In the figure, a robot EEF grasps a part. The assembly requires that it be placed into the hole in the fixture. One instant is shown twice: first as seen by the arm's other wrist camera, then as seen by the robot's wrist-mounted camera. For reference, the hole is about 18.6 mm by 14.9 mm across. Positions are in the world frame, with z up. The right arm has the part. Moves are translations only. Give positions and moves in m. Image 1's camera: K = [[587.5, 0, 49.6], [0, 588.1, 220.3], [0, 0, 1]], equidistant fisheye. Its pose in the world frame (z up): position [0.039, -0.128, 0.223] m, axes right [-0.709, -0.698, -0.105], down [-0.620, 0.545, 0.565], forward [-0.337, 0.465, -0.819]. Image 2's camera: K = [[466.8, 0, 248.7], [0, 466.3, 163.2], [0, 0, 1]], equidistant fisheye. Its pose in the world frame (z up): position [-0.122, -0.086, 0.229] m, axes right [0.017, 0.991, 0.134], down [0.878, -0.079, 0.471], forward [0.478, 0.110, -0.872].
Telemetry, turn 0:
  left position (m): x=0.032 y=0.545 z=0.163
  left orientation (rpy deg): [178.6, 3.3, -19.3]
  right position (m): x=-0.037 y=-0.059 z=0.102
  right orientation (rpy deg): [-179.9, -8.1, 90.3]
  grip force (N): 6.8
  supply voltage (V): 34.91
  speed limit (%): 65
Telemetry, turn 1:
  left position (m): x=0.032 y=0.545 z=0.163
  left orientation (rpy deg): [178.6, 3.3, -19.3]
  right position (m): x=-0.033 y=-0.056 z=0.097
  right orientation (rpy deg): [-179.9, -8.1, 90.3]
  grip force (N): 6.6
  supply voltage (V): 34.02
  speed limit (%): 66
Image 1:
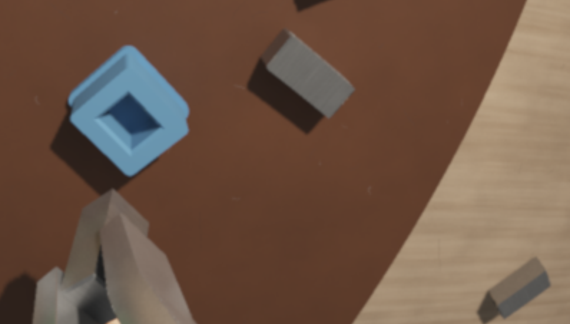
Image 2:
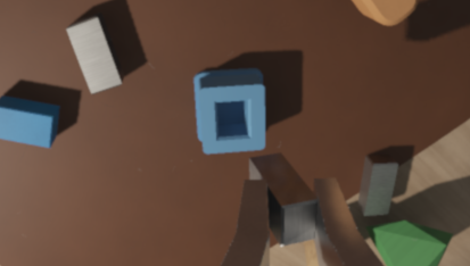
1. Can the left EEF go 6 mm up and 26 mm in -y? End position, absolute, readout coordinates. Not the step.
x=0.032 y=0.519 z=0.169
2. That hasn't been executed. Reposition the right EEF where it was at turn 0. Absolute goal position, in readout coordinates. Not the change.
x=-0.037 y=-0.059 z=0.102
